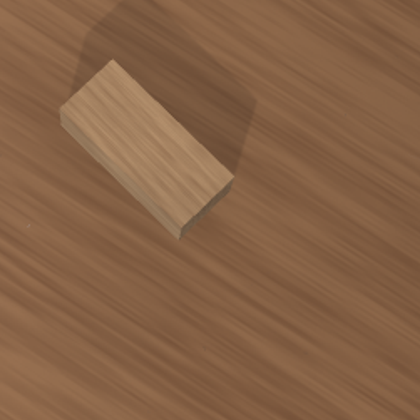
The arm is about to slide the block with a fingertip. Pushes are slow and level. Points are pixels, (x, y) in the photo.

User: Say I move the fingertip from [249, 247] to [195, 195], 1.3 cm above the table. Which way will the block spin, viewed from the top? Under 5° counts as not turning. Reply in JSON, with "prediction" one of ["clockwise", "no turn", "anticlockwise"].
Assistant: {"prediction": "no turn"}
